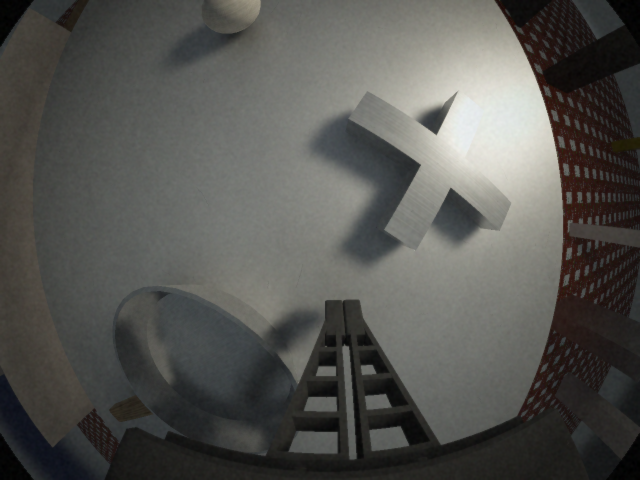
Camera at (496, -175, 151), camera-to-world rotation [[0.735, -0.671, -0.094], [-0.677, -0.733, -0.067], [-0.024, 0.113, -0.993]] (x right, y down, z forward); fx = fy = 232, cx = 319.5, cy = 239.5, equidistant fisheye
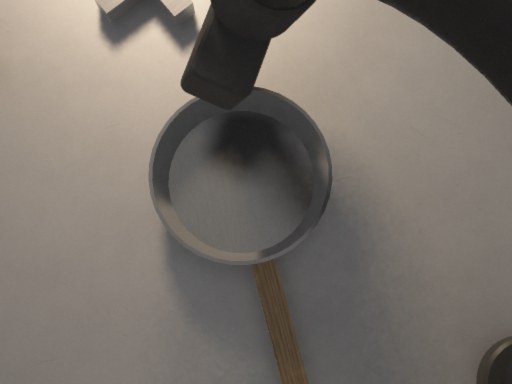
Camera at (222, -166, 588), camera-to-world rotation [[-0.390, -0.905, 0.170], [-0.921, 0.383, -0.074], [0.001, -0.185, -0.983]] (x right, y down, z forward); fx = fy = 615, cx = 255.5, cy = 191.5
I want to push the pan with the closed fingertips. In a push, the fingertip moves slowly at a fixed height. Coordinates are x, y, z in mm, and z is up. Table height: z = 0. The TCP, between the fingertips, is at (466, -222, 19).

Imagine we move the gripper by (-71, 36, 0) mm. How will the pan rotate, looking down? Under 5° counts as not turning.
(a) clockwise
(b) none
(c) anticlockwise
c

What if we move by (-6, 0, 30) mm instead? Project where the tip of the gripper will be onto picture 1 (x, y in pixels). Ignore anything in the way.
(337, 336)

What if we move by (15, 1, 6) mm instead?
(361, 291)

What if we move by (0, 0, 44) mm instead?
(349, 343)

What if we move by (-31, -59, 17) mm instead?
(365, 399)
